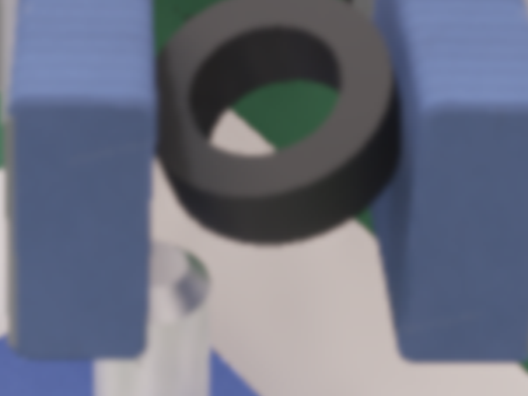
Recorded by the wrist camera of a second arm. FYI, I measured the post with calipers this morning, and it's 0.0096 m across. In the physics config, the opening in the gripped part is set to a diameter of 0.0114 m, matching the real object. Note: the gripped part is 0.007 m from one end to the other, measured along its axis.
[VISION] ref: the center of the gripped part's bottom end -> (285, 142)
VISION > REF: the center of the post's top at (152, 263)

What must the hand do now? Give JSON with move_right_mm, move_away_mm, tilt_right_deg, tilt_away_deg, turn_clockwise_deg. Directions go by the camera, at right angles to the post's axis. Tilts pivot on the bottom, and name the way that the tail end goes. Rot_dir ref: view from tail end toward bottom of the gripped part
{"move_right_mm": -9.9, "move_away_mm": 2.6, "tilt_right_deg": 15, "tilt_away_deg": 15, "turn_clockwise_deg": 0}
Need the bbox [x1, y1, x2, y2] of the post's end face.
[117, 240, 186, 287]
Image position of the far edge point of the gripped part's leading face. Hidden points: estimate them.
(278, 46)
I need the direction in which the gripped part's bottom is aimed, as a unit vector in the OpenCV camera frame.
[0.25, 0.59, 0.77]
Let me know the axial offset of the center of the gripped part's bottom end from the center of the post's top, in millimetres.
15.2 mm
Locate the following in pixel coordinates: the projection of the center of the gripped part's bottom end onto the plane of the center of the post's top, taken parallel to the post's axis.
(275, 290)
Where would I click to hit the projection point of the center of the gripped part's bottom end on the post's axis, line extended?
(153, 116)
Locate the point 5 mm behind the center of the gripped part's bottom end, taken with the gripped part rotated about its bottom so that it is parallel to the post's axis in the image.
(288, 90)
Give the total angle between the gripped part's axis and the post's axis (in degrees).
21°
